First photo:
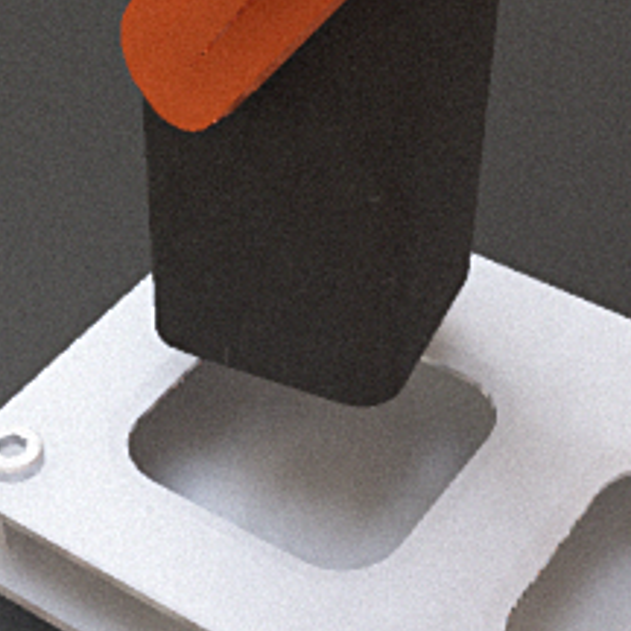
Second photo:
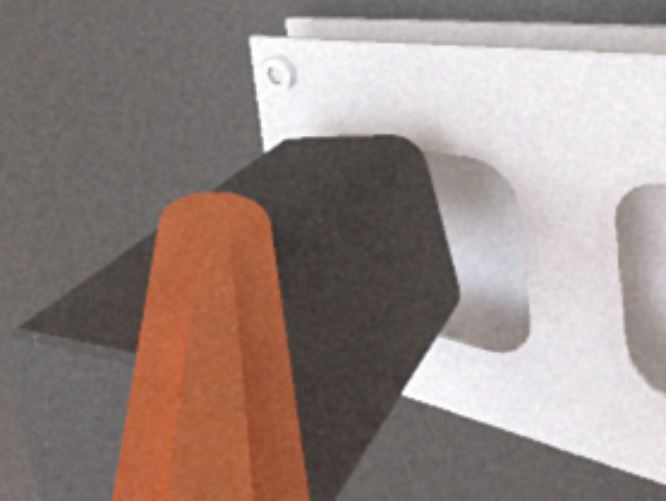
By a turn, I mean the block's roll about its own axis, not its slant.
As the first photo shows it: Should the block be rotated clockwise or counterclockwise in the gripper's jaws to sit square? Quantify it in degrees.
19° clockwise
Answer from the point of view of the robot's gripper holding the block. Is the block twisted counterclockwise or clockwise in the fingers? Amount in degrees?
19° counterclockwise
